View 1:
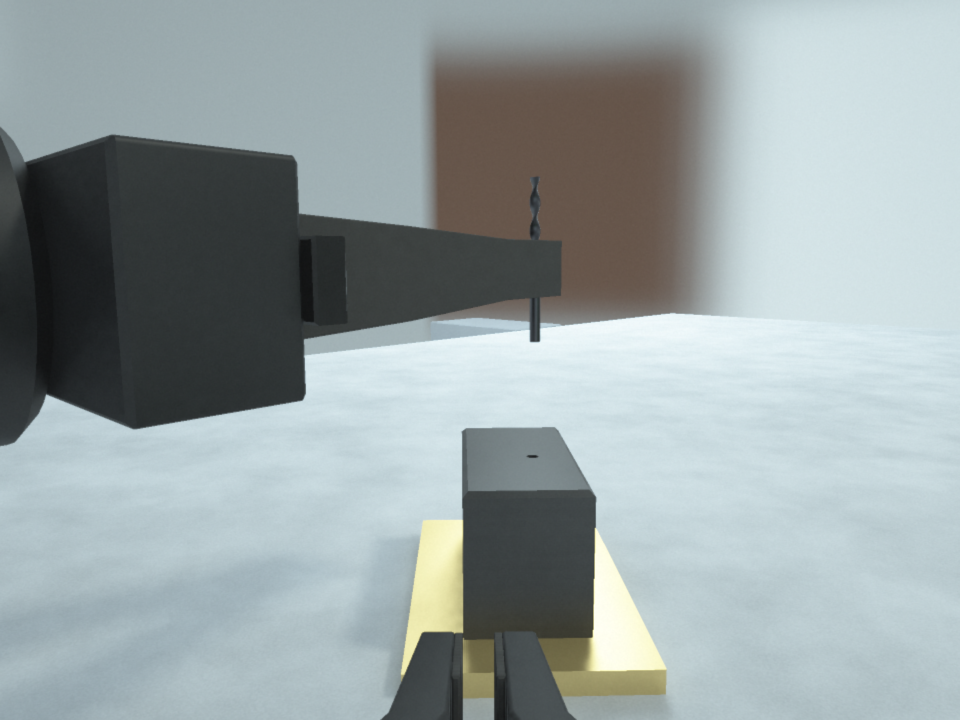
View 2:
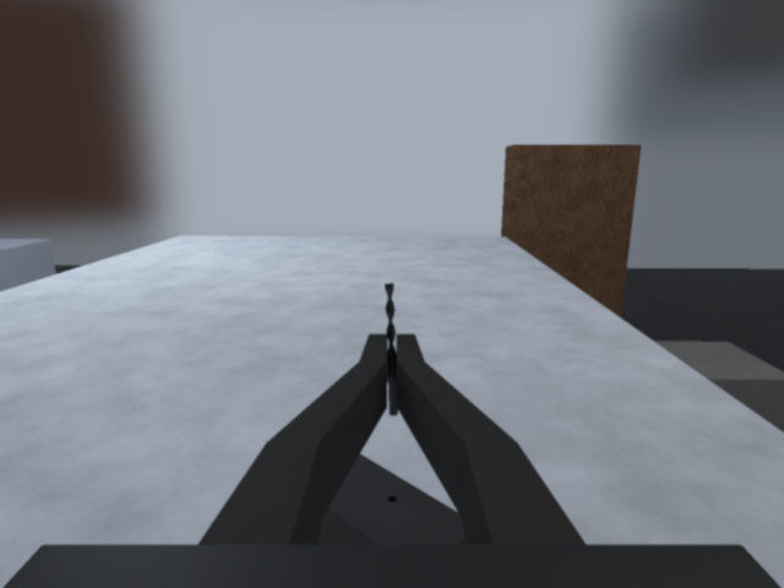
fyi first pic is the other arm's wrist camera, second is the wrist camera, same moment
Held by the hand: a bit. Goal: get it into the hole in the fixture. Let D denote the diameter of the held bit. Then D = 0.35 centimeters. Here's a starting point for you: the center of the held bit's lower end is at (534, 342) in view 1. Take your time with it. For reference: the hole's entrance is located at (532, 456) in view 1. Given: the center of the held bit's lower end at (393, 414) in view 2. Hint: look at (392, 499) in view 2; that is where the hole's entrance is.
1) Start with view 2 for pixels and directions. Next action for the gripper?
It's lined up and straight, so slide it straight in.
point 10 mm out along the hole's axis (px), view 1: (532, 425)
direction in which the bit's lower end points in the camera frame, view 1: [0.01, 1.00, 0.09]
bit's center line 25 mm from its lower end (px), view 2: (391, 352)
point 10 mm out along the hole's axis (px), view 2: (392, 476)
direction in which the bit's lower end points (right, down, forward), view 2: [0.03, 0.98, 0.22]
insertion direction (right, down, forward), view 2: [0.00, 0.97, 0.25]
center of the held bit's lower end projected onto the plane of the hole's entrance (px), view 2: (393, 498)
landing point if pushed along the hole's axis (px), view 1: (534, 456)
